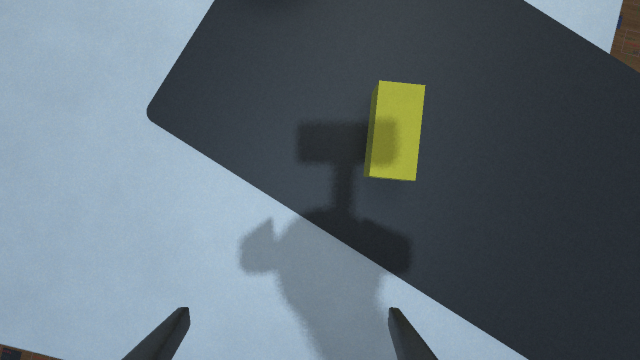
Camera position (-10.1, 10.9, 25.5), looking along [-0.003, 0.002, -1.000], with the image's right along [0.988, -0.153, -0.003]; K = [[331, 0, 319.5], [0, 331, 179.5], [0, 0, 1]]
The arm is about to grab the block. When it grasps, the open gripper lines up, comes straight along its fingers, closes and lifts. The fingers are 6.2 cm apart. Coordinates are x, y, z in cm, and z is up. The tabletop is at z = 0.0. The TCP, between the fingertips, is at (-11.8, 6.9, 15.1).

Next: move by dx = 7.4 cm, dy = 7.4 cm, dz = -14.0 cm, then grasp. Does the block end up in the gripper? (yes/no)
yes

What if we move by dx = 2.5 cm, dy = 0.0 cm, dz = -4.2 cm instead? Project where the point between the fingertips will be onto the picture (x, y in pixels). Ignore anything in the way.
(354, 268)

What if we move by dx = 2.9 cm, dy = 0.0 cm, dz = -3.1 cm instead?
(367, 274)
